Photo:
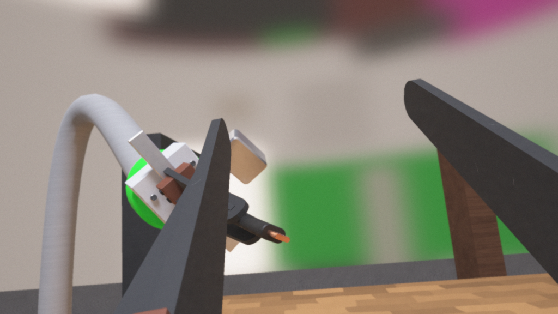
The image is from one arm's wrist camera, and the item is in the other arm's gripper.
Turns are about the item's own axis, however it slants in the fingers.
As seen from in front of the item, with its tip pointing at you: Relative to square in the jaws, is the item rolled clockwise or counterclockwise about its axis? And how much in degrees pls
counterclockwise, 26.0°

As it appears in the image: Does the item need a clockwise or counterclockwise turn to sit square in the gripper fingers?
clockwise

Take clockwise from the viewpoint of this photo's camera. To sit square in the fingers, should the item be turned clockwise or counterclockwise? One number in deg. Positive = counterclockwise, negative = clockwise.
-26.0

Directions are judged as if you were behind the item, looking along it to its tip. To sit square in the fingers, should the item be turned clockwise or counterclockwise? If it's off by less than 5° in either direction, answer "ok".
counterclockwise
